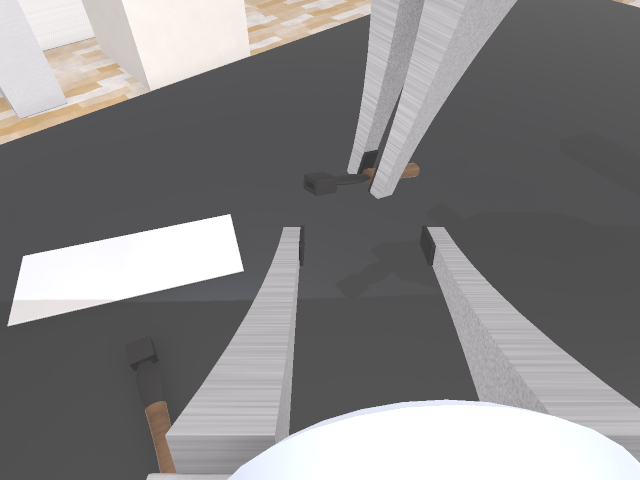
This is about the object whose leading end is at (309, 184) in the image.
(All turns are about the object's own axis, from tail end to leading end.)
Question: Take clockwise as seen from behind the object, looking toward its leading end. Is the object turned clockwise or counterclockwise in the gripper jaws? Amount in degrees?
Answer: 17 degrees clockwise
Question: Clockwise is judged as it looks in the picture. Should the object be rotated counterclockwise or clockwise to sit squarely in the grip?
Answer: clockwise
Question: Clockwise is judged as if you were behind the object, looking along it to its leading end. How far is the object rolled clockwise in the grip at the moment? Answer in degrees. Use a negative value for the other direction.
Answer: +17
